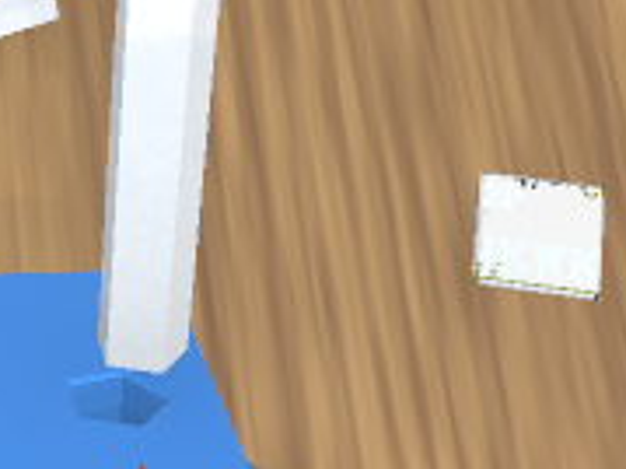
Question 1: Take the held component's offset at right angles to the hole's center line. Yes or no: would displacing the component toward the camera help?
Yes
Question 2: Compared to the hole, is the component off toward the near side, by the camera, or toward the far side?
Toward the far side, 1.1 mm.
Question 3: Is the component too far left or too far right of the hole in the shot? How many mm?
Right, 1.6 mm
